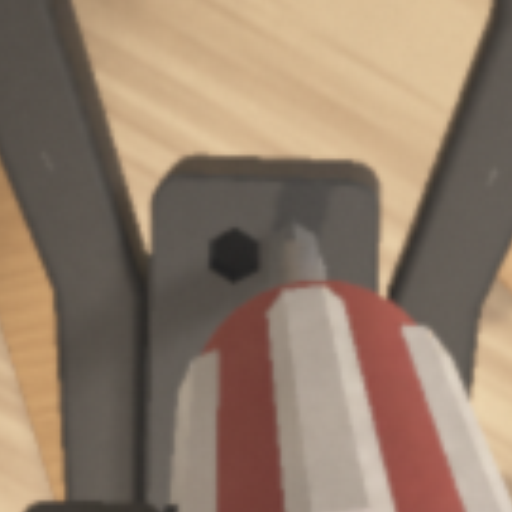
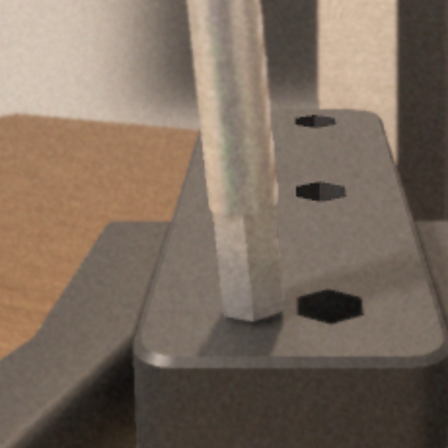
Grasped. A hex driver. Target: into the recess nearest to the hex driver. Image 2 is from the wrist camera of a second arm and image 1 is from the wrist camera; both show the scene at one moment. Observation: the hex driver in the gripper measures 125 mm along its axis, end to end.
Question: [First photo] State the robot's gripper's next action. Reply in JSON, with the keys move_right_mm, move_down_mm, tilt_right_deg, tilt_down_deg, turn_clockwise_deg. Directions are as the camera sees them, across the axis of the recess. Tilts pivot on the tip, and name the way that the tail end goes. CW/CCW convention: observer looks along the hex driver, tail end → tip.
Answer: {"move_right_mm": -6.8, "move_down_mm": 1.1, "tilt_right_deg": -5, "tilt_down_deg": -2, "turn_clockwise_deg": 2}
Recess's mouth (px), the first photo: (234, 255)
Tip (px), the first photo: (292, 247)
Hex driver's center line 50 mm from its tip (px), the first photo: (311, 366)
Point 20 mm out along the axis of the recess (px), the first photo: (219, 291)
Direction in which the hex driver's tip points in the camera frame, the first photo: [-0.03, -0.17, 0.99]
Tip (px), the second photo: (254, 309)
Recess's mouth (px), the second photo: (329, 306)
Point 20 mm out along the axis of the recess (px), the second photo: (331, 92)
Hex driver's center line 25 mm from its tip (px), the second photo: (227, 34)
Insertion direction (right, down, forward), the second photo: [0.00, 0.98, 0.21]
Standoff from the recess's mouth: 0.3 mm
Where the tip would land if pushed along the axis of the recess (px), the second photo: (254, 313)
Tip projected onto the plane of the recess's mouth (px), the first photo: (292, 246)
